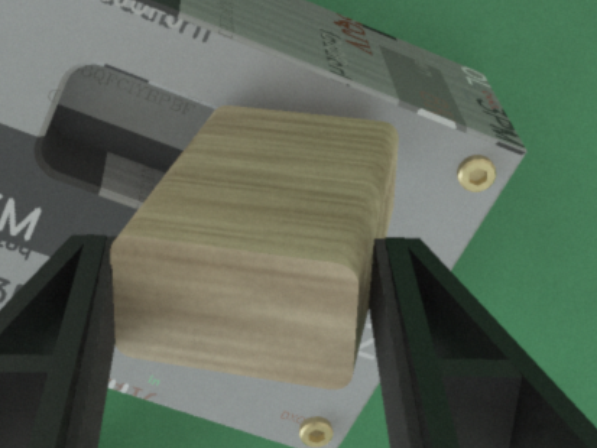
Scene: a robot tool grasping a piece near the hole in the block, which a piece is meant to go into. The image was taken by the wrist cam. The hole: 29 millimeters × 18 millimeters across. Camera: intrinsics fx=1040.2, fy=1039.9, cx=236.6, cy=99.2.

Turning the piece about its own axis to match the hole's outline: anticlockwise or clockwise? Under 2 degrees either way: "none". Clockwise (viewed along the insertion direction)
clockwise

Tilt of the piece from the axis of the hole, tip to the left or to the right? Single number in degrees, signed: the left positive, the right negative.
-15.1

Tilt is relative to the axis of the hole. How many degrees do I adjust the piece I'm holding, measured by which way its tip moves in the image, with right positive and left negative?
-15.1°

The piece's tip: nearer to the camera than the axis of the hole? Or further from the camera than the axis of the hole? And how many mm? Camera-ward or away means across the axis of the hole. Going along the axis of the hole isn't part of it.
0 mm

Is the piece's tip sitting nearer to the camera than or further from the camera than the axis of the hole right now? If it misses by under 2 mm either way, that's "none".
none

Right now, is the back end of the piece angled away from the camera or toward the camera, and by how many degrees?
Toward the camera, 6.5 degrees

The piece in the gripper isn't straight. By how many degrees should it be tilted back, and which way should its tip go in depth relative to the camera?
6.5°, tip toward the camera
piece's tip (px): (302, 162)
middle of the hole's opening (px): (151, 150)
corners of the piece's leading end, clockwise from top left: (211, 103), (399, 122), (392, 222), (211, 200)
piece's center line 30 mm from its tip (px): (251, 268)
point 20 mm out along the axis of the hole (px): (143, 228)
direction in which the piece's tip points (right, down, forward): [0.24, -0.33, 0.91]
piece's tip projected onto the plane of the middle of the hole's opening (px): (298, 143)
